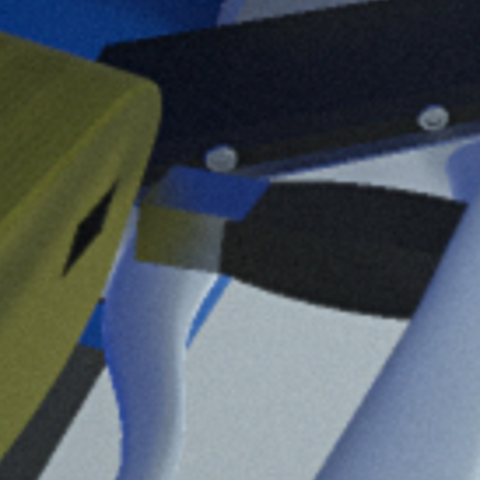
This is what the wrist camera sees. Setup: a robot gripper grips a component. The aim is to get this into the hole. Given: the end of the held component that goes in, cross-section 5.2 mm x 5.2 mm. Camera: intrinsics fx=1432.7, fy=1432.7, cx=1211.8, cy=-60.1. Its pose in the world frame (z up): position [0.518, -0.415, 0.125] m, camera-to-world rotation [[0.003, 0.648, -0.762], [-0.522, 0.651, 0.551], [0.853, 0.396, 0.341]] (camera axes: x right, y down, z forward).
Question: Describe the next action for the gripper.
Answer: Swing the component's back end 8° toward the bottom of the picture and 7° away from the viewer, pivoting on its leading end. Turn it 5° anticlockwise, as seen from its back end. Move the component 2.3 mm toward the bottom of the picture and 2.0 mm toward the viewer. Then push it straight in.
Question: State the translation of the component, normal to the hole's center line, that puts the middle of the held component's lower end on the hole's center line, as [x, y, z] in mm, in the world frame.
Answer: [3.0, -0.5, 0.0]
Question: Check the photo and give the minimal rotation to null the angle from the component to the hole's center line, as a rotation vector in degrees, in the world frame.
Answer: [-10, 3, 0]
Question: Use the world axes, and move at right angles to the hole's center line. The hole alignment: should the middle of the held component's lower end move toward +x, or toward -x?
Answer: +x
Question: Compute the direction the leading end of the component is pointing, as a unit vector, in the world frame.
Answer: [0.05, 0.18, -0.98]
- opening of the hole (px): [90, 228]
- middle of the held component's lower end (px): [153, 212]
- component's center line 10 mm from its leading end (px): [298, 236]
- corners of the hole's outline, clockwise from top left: [118, 178], [102, 230], [61, 279], [77, 225]
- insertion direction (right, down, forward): [-0.85, -0.40, -0.34]
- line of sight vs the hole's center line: 79°
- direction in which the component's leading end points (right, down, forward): [-0.93, -0.24, -0.27]
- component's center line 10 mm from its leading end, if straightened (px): [294, 254]
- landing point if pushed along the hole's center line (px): [113, 200]
